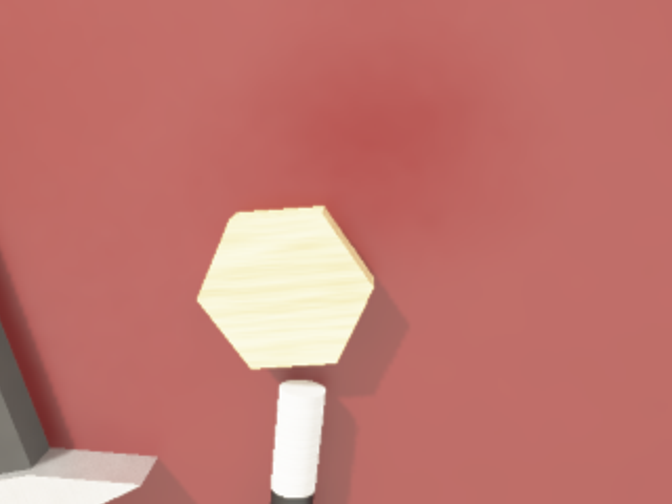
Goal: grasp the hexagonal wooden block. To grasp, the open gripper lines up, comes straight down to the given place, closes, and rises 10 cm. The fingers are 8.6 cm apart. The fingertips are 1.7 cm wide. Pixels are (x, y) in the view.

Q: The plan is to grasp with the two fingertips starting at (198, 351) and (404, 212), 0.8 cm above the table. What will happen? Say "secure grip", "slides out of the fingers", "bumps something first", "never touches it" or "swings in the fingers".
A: secure grip
